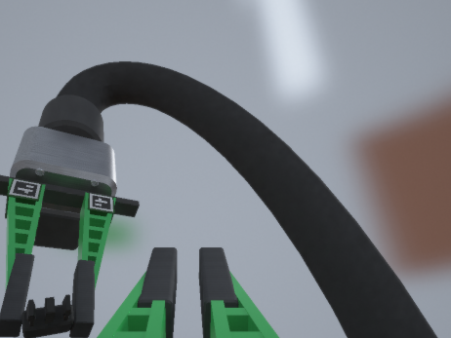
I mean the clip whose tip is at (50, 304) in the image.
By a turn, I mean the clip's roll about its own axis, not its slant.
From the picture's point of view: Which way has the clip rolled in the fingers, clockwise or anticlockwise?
Anticlockwise
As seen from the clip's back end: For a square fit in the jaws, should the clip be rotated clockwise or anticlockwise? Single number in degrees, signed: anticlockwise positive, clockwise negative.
11
